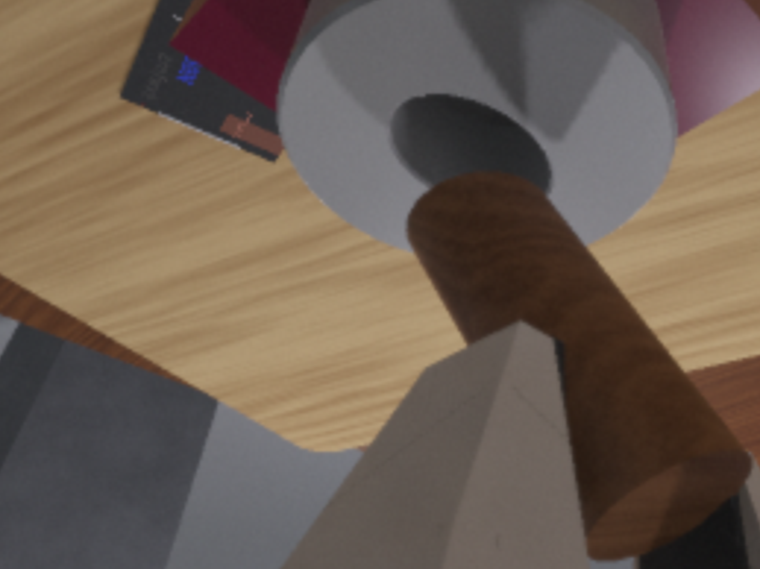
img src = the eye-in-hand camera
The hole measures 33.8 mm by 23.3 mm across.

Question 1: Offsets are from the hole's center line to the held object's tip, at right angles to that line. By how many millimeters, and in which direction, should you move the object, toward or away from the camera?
2.2 mm toward the camera
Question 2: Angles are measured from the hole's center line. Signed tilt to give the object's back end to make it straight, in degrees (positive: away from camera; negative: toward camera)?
+7°
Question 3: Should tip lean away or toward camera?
toward
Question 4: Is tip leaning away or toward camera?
away
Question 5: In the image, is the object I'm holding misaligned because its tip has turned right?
No
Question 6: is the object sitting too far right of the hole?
yes
